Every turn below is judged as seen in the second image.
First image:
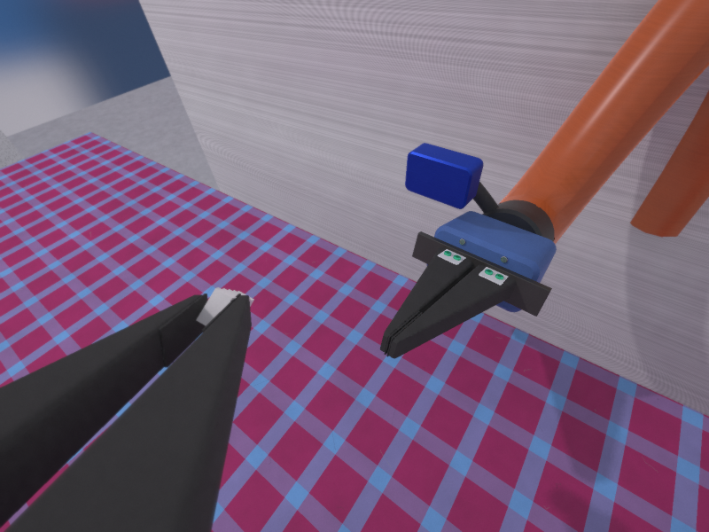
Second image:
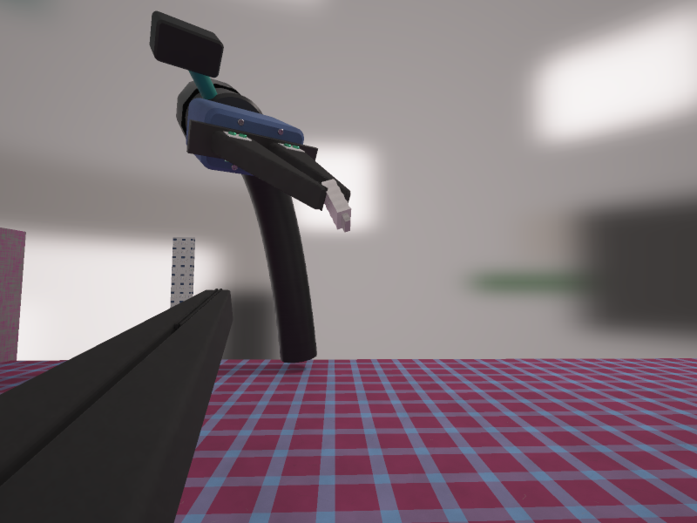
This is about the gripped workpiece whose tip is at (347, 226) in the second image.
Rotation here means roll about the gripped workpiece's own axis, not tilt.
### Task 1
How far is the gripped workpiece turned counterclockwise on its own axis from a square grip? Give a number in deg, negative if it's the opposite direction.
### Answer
28
